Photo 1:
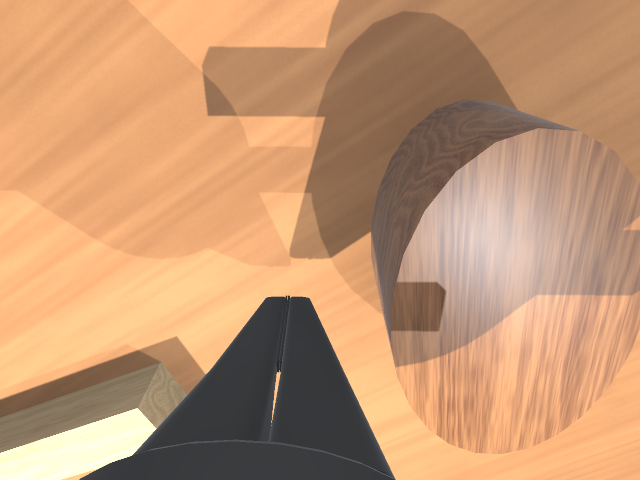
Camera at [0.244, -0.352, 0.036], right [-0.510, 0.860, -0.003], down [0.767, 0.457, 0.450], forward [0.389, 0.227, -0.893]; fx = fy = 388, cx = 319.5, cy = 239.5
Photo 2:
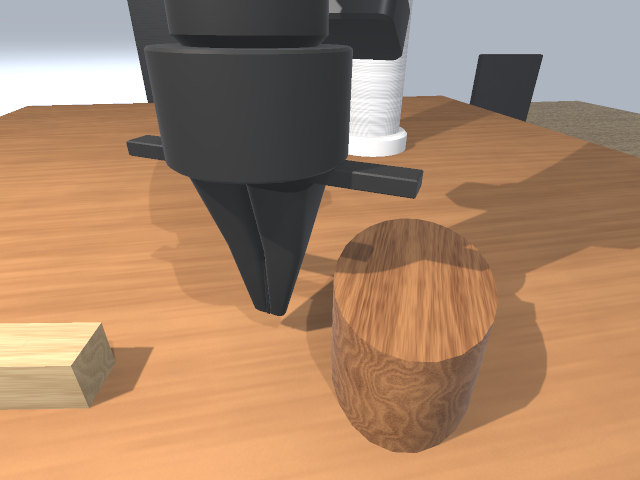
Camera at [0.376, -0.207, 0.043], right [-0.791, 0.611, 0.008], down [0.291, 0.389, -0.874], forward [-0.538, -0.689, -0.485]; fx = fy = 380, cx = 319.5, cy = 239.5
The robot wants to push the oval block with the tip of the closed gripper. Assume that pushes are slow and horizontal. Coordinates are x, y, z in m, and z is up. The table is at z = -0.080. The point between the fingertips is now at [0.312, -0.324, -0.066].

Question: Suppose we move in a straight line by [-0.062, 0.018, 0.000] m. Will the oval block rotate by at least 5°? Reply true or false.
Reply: true

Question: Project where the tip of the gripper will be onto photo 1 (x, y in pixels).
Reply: [457, 163]

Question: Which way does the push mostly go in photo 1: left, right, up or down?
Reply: right

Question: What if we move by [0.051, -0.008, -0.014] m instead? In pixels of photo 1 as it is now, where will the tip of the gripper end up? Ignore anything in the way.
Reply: [211, 361]

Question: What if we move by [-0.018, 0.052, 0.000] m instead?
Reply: [452, 328]

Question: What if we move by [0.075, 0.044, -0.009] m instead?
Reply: [295, 452]

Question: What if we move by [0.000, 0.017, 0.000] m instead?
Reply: [332, 321]

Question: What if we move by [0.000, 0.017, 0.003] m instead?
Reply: [333, 327]
